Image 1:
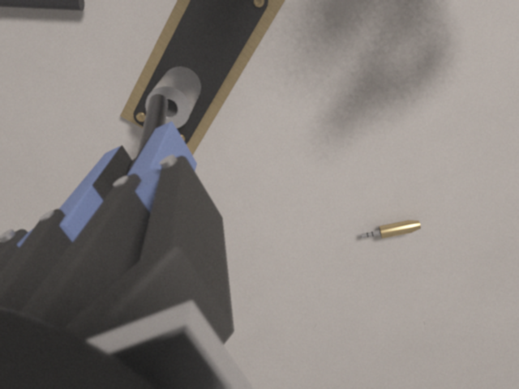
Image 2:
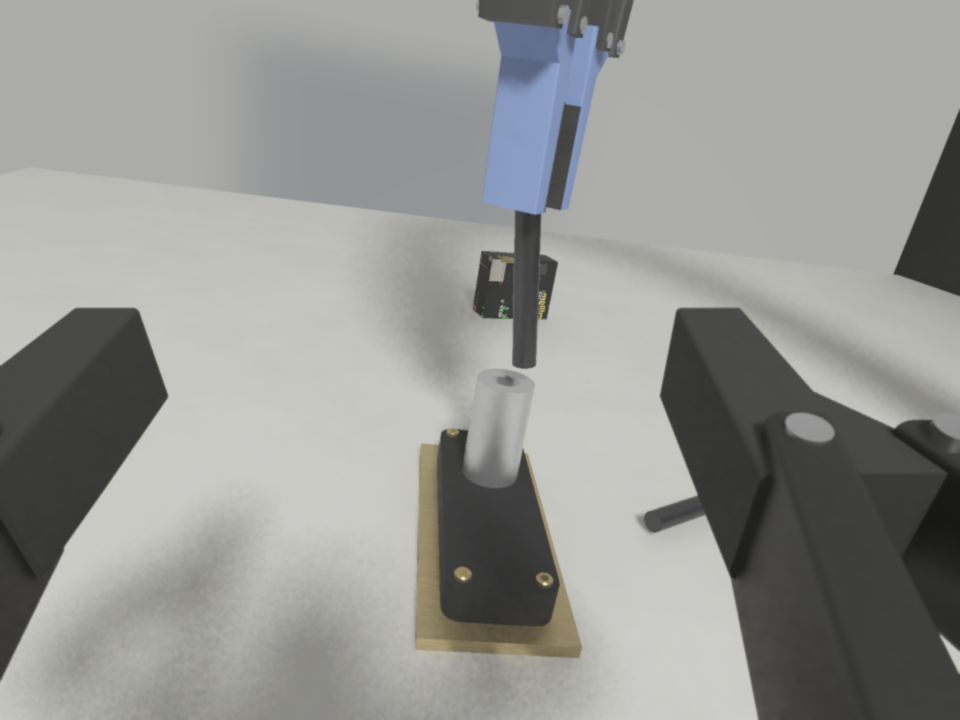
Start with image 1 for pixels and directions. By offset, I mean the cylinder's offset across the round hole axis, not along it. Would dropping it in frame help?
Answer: Yes

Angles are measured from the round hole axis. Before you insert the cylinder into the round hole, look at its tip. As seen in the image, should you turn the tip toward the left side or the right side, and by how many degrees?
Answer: The right side, 8 degrees

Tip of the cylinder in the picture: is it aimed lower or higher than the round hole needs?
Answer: higher

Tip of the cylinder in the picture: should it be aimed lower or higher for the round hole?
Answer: lower

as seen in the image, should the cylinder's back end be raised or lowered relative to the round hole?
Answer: it should be raised.

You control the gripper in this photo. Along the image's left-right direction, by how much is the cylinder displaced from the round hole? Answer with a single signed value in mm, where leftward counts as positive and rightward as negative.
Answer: +2.4 mm

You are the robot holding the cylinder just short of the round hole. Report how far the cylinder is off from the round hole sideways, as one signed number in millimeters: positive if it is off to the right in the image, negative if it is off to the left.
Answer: -2.4 mm

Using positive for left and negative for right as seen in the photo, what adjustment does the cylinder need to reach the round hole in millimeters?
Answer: -2.4 mm
